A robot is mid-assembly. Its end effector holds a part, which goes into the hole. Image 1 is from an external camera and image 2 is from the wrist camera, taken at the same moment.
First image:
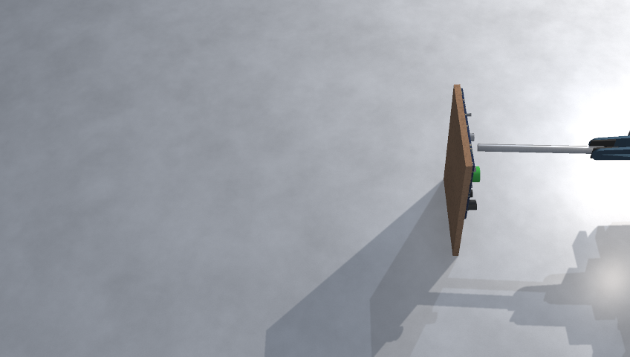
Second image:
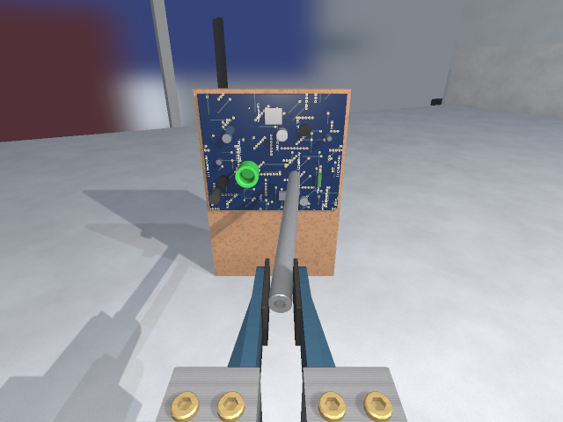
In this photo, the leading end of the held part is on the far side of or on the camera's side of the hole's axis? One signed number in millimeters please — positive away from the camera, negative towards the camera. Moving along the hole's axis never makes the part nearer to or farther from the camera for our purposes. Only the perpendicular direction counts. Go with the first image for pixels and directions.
18.2

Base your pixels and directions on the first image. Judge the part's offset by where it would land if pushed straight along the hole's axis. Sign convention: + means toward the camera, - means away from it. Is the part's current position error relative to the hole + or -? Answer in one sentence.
The error is -.

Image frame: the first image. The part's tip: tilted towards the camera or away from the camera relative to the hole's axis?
away

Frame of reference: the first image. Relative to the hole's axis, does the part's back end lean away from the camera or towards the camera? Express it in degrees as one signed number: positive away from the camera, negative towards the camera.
-3

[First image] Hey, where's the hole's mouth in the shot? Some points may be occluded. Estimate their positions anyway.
(479, 174)

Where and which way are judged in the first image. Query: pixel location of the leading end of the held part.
(477, 147)

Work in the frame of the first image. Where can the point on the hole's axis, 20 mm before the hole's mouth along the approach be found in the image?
(501, 173)

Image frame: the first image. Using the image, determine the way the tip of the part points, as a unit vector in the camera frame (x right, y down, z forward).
[-0.99, -0.03, 0.12]

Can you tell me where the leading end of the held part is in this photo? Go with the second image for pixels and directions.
(294, 176)

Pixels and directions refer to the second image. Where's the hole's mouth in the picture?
(246, 177)

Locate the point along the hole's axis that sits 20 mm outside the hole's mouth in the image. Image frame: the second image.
(243, 188)

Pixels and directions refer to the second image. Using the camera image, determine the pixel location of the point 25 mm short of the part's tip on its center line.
(292, 191)

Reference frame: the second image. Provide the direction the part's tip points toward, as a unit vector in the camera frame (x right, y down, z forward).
[0.08, -0.44, 0.90]

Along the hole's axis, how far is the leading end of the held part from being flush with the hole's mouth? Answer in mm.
2.4 mm

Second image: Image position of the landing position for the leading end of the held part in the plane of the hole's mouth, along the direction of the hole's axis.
(294, 175)

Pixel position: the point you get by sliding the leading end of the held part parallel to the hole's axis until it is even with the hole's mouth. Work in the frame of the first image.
(475, 147)

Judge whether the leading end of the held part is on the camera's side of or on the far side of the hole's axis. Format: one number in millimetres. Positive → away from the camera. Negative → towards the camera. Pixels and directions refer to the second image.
-4.7

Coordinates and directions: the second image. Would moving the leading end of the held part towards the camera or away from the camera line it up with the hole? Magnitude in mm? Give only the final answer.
4.7 mm away
